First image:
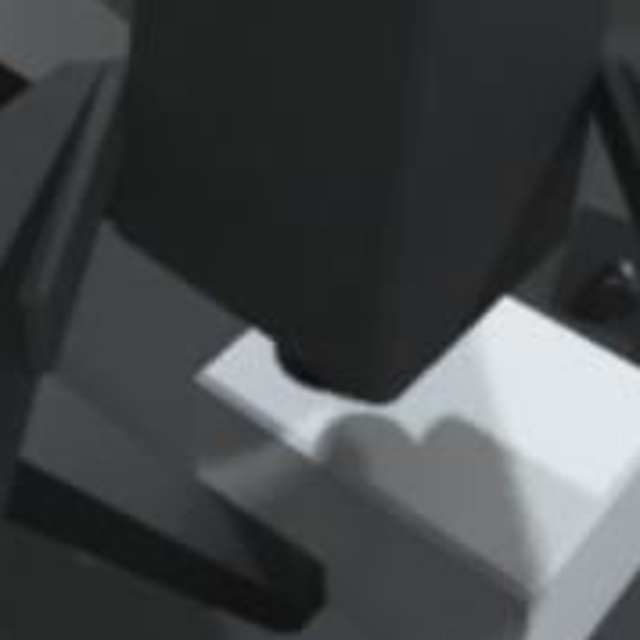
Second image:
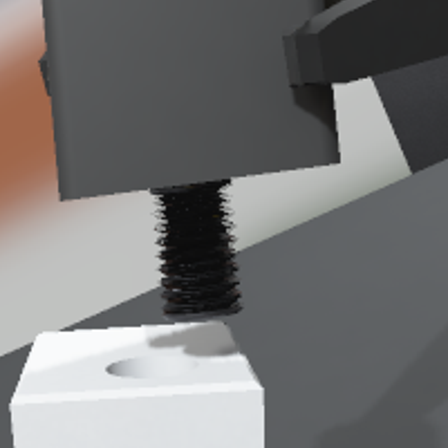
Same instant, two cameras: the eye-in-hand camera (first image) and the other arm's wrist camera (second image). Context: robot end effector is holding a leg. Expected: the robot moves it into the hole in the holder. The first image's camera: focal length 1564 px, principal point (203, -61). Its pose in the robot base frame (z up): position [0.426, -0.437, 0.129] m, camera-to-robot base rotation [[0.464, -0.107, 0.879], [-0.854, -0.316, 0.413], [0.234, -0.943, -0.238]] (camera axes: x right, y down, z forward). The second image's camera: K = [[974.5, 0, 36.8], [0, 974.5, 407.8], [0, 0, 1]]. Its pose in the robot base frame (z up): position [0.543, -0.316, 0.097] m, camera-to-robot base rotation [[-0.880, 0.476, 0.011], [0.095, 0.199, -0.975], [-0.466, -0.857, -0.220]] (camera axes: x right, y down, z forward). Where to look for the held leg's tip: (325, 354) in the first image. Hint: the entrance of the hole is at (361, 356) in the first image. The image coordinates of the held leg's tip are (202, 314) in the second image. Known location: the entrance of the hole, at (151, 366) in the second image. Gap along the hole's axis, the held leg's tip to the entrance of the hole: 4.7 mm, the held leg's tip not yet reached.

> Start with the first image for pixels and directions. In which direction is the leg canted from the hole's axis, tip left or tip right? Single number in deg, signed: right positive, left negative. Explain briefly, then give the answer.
Tip at (325, 354)
20 mm back along its center line: (355, 138)
If it were straight, that would be at (332, 138)
The difference has a component of 22.8 px right
At about 15.37 px/mm, that's 22.8 / 15.37 = 1.5 mm
Its rear end leans asin(1.5 / 20) = 4° that way, so its tip points left
So: -4

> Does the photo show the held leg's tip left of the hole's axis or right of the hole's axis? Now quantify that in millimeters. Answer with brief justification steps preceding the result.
Tip at (325, 354), hole at (361, 356)
Gap along the axis ≈ 4.7 mm
Pushed straight in, it lands at (324, 399)
Its miss has a component of 35.7 px left
Scale that way ≈ 13.43 px/mm
Offset = 35.7 / 13.43 = 2.7 mm
So: 2.7 mm left

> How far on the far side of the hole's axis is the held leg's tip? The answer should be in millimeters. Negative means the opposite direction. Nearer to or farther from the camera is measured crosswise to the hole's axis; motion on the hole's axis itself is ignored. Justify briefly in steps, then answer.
The first image: tip at (325, 354), hole at (361, 356)
The second image: tip at (202, 314), hole at (151, 366)
Let g be the gap along the axis, d the offset away from the first image's camera, and s the offset to the right in the first image
s ≈ -2.7 mm
In the first image it looks 0.0 mm out along the axis: 0.68 g + 0.73 d + 0.01 s = 0.0
In the second image it looks 4.7 mm out along the axis: 0.97 g - 0.14 d + 0.19 s = 4.7
Solving: g = 4.7 mm, d = -4.4 mm
So: -4.4

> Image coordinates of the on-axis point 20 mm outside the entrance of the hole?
(372, 152)

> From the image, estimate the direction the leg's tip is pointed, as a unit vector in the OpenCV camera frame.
[-0.06, 0.85, 0.53]

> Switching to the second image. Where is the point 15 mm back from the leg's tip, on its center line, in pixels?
(187, 154)

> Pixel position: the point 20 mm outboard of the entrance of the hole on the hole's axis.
(139, 155)

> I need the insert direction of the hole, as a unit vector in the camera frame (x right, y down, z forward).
[0.08, 0.96, 0.27]

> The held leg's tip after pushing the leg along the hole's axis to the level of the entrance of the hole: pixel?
(204, 362)
